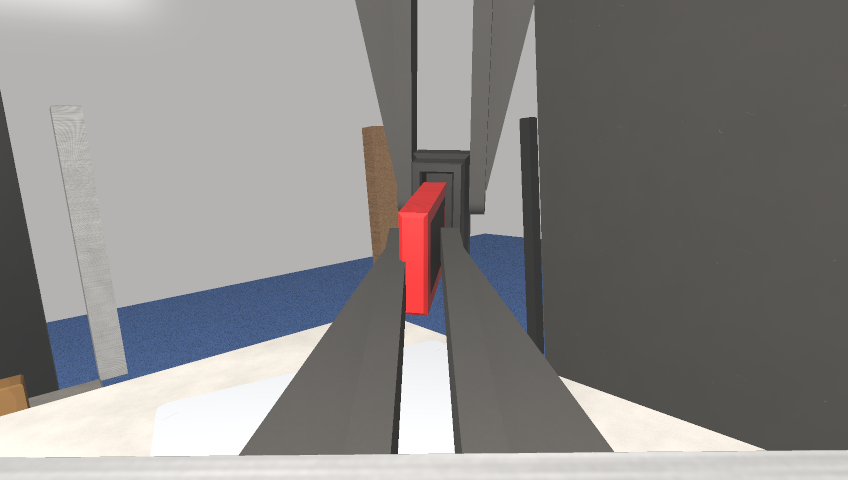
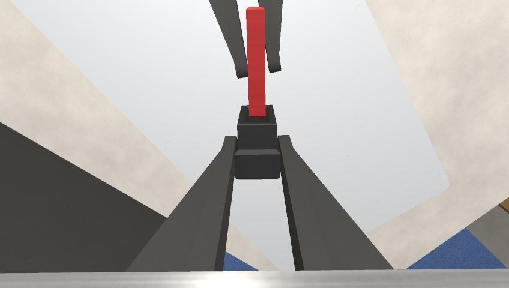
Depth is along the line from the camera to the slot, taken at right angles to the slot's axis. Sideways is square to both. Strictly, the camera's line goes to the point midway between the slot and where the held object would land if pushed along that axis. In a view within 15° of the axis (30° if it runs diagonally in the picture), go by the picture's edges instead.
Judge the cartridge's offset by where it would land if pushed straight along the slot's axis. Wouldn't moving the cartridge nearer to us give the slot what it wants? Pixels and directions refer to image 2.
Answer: Yes
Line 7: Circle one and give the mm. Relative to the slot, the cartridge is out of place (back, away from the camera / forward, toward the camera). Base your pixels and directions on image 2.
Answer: Back, away from the camera, 1 mm
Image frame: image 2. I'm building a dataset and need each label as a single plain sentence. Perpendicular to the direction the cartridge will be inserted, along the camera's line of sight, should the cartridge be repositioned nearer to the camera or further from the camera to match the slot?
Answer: It should be repositioned nearer to the camera.
